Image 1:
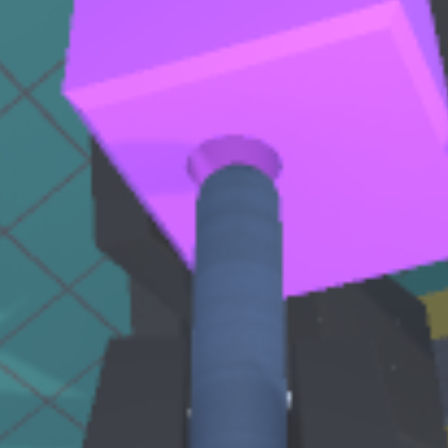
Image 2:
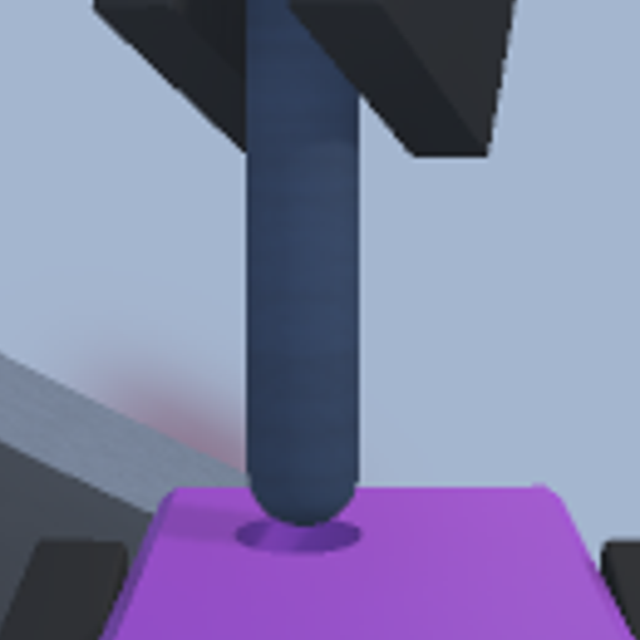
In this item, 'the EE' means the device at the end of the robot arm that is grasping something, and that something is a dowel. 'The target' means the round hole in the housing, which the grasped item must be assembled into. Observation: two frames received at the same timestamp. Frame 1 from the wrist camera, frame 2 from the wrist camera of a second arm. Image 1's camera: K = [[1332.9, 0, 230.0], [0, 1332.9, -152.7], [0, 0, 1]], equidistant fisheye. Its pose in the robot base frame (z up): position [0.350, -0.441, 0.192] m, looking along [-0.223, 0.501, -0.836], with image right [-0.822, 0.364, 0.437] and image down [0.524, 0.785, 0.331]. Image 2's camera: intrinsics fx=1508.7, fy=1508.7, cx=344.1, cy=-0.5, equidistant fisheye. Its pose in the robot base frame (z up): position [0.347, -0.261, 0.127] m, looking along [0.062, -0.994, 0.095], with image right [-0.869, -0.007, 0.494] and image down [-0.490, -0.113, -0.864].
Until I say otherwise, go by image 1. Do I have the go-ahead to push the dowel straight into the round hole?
Yes. It's lined up and straight, so guide it straight in.
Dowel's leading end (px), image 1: (238, 173)
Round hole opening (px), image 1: (233, 166)
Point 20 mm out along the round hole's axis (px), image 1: (233, 356)
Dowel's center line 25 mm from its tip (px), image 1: (238, 419)
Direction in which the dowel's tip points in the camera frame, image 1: [0.00, -0.59, 0.80]
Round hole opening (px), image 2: (298, 534)
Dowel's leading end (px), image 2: (303, 523)
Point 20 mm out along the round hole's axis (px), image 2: (297, 239)
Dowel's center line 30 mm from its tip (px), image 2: (302, 72)
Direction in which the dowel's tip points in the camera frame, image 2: [0.00, 1.00, -0.05]
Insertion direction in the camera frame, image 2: [0.00, 1.00, -0.05]
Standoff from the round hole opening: 0.1 cm
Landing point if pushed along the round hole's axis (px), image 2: (303, 535)
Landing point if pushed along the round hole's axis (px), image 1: (238, 166)
